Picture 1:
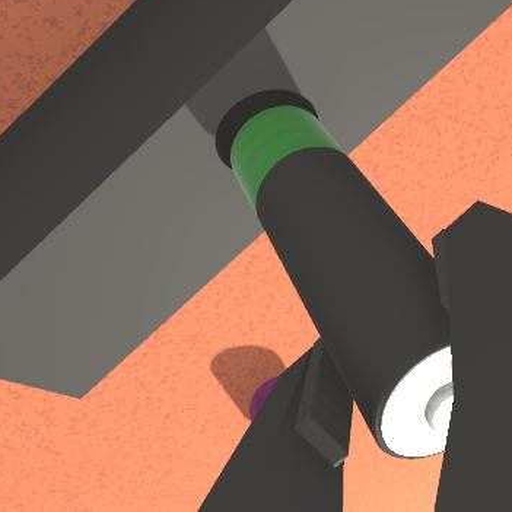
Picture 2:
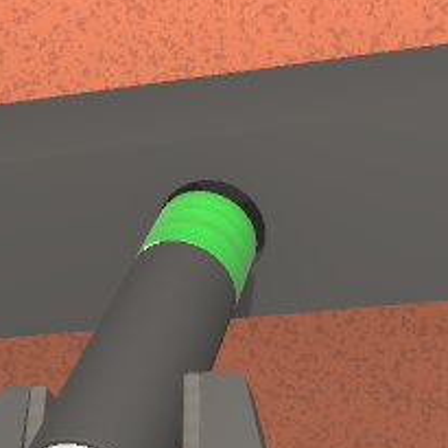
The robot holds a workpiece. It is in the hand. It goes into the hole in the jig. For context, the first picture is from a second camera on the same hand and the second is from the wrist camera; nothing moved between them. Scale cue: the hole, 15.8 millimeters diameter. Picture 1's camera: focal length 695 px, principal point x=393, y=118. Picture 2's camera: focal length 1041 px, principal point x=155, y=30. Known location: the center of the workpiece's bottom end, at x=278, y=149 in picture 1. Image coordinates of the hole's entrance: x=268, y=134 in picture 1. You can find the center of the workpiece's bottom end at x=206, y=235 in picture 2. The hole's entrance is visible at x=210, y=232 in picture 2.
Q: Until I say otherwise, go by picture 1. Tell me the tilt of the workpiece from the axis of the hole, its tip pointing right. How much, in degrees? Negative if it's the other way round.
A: -4
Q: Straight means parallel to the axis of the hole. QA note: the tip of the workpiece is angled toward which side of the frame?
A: Left
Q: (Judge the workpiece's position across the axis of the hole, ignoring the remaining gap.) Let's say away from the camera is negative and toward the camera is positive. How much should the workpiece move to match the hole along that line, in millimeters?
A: +0.8 mm
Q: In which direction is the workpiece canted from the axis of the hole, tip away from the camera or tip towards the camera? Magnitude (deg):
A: 9 deg away
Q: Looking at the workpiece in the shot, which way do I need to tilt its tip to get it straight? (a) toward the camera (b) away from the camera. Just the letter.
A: a
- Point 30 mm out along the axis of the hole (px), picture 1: x=337, y=281
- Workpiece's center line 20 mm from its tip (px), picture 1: x=327, y=221
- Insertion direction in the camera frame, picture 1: [-0.40, -0.56, 0.72]
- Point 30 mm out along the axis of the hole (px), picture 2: x=178, y=336
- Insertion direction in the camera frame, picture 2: [0.18, -0.21, 0.96]
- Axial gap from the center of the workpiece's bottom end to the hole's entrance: 3.2 mm
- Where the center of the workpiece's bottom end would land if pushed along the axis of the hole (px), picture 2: x=209, y=226
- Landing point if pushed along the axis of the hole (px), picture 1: x=272, y=136
